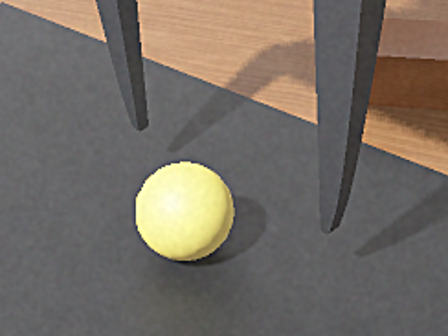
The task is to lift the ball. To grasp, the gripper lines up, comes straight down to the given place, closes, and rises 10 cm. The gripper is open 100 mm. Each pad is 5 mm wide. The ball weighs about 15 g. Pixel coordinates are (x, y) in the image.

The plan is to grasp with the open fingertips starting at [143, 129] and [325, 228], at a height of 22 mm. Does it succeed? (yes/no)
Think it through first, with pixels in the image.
Way in: clear.
Between the pads: nothing. They close 3 mm to the side of it.
Answer: no
